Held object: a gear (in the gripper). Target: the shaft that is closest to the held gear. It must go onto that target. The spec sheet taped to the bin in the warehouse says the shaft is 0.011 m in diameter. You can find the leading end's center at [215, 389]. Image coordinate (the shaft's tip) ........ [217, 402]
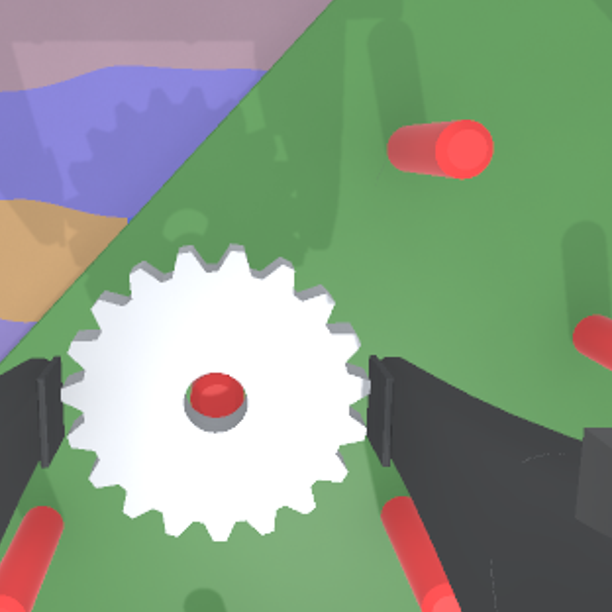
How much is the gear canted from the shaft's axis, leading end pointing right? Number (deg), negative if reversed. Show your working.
Leading end at [215, 389]
10 mm back along its center line: [215, 407]
If it were straight, that would be at [216, 405]
The difference has a component of 0.3 px left
At about 5.4 px/mm, that's 0.3 / 5.4 = 0.1 mm
Its back end leans asin(0.1 / 10) = 1° that way, so its leading end points right
=> +1

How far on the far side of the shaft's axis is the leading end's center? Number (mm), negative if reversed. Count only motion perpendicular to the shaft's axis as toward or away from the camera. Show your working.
Leading end at [215, 389], shaft at [217, 402]
Gap along the axis ≈ 1.5 mm
Pushed straight on, it lands at [215, 386]
Its miss has a component of 15.4 px closer to the camera
Scale that way ≈ 4.78 px/mm
Offset = 15.4 / 4.78 = 3.2 mm
=> -3.2
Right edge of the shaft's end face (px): [235, 402]
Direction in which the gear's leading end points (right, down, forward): [0.01, -0.25, 0.97]
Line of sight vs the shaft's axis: 19°
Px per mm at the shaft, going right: 5.0
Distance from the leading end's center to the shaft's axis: 3.2 mm
